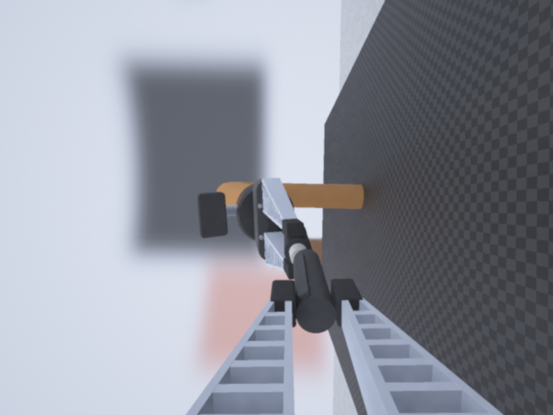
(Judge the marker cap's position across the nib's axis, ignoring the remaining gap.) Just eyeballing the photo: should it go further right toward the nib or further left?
It should go further left.

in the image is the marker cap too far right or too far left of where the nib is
too far right

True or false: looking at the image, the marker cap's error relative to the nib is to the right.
True

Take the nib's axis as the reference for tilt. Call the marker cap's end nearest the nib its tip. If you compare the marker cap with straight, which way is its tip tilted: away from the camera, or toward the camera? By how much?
Toward the camera, 2 degrees
